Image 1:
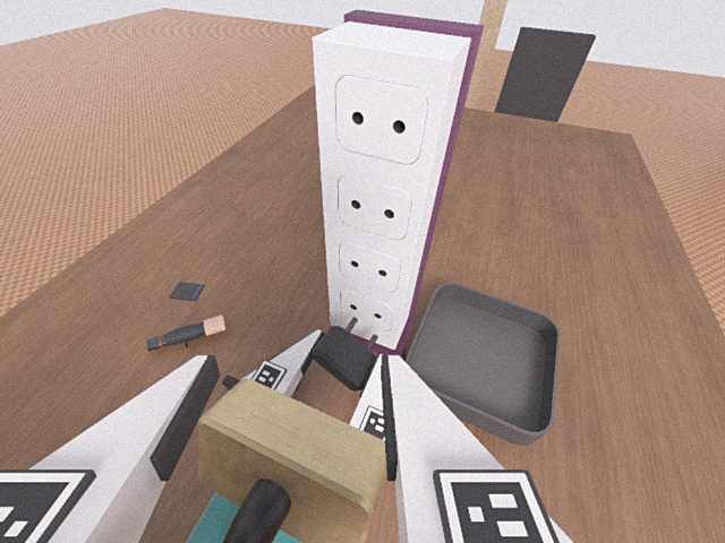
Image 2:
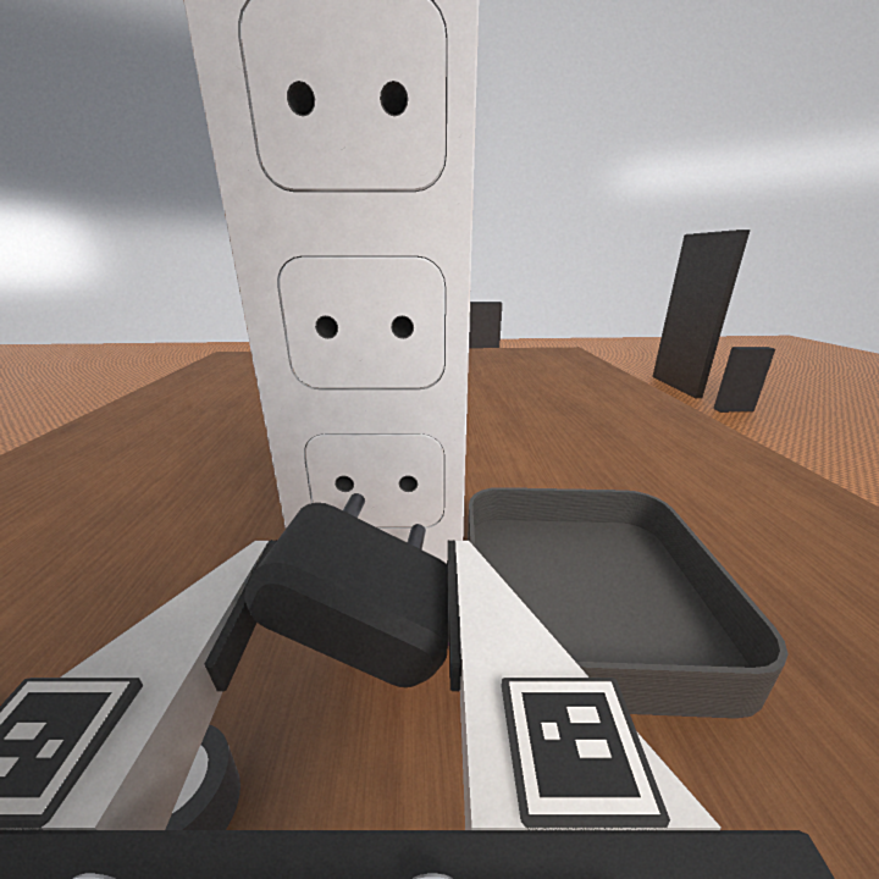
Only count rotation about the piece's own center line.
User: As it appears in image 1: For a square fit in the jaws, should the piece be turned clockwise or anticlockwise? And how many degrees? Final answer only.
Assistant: 28° anticlockwise
